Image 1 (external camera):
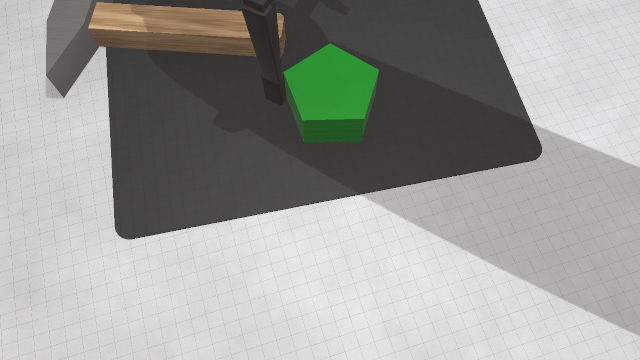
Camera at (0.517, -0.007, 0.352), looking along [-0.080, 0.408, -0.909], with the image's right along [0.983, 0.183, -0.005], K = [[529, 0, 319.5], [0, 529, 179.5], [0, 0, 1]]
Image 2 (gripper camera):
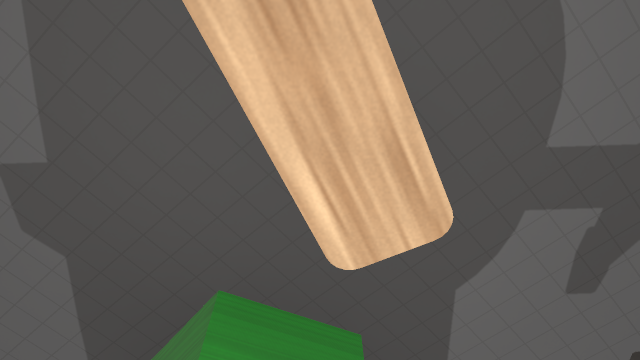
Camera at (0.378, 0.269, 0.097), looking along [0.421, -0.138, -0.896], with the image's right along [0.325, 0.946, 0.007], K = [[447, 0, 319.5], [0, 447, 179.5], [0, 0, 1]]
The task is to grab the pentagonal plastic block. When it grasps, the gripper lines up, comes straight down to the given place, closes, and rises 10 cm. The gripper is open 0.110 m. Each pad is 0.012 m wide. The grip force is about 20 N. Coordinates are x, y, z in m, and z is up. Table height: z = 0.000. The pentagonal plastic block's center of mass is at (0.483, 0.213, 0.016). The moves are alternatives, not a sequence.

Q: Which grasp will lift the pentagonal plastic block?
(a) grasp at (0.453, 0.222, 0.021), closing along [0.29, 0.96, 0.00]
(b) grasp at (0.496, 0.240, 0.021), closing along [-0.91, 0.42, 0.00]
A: (b)

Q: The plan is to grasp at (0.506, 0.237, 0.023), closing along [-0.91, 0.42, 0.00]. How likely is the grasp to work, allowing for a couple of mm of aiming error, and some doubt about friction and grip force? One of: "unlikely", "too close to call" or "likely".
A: too close to call

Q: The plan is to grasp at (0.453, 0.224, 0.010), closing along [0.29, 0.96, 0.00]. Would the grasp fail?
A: Yes

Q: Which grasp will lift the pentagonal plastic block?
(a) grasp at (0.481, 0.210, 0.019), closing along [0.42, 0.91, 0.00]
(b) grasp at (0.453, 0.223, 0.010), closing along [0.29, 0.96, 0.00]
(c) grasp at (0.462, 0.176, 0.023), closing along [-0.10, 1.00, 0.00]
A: (a)

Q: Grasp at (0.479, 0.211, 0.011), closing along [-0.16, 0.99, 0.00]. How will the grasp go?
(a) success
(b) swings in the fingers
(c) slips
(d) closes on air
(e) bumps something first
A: a

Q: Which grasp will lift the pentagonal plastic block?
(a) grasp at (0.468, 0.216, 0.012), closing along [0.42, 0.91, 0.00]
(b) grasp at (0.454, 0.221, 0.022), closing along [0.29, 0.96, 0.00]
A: (a)

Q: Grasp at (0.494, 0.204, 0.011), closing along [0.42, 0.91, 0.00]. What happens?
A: It's held firmly, and lifts cleanly.

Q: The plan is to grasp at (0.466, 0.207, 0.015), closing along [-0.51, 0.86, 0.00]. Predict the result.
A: A finger hits the hammer on the way in.
